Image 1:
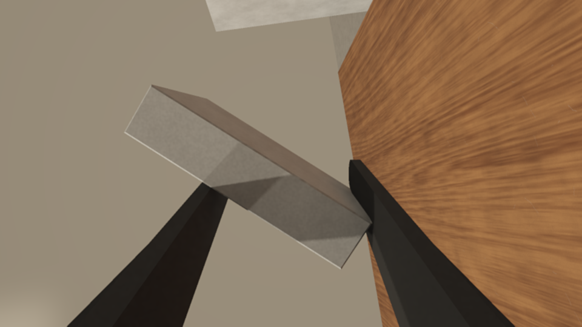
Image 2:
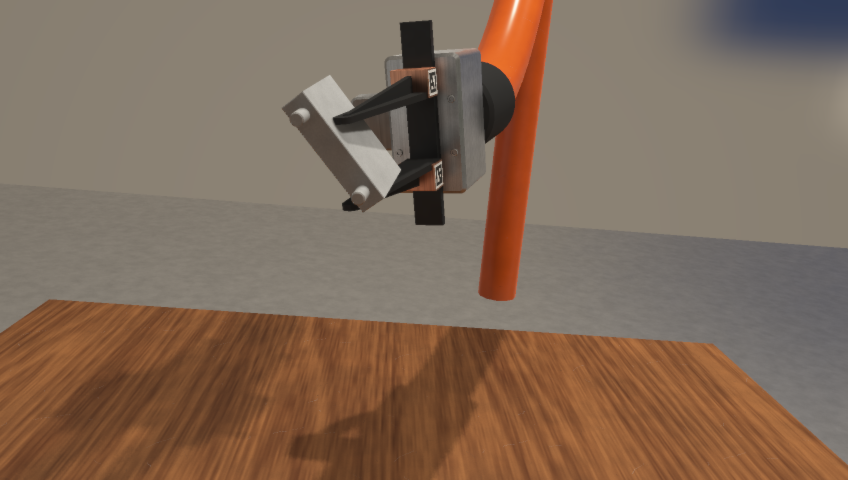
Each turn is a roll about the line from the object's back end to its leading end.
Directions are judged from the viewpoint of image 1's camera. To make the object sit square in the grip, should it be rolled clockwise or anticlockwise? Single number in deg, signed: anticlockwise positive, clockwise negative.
32
